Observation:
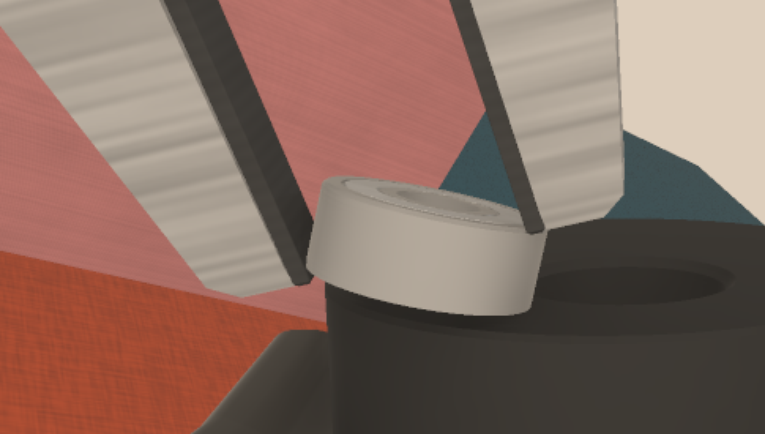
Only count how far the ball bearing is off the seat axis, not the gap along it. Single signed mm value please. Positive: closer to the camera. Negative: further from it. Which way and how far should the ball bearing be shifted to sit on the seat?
-9

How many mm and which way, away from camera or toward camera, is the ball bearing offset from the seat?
9 mm toward the camera.

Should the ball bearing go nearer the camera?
No

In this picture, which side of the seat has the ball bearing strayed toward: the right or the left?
It has strayed toward the left.

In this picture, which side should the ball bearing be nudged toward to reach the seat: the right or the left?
It should be nudged toward the right.

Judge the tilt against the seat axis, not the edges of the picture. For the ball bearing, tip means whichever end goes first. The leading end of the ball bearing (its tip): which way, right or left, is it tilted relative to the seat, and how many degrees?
Left, 13.6°

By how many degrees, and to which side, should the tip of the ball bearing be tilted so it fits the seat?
13.6° to the right

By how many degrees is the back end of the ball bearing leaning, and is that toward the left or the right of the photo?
13.6°, toward the right.

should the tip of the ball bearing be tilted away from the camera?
yes

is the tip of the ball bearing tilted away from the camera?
no
